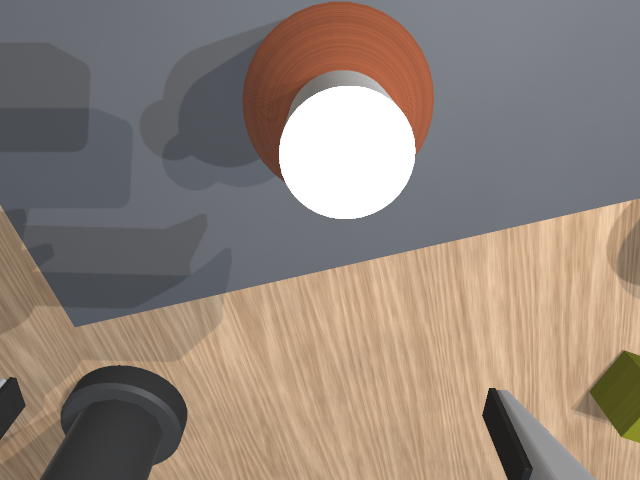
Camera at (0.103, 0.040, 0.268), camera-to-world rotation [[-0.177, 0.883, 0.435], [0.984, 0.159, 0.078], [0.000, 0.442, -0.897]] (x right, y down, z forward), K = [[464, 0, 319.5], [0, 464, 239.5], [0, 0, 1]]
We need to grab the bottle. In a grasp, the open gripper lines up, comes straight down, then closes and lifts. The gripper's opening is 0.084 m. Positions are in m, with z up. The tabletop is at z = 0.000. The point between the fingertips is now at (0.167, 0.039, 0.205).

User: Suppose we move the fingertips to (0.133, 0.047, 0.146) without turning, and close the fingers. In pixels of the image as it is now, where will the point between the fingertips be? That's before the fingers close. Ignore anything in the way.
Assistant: (327, 141)

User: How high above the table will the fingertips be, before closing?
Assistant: 0.146 m

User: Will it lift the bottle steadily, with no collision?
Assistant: Yes.
